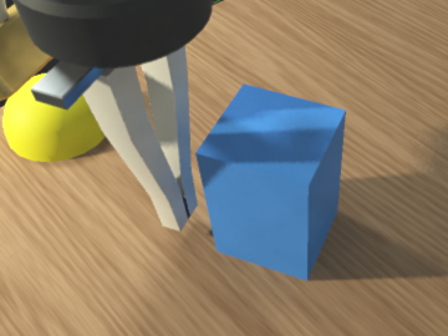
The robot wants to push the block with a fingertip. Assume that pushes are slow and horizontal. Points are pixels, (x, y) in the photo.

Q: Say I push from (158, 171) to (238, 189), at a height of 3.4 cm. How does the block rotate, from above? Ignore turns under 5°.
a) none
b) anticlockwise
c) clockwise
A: a
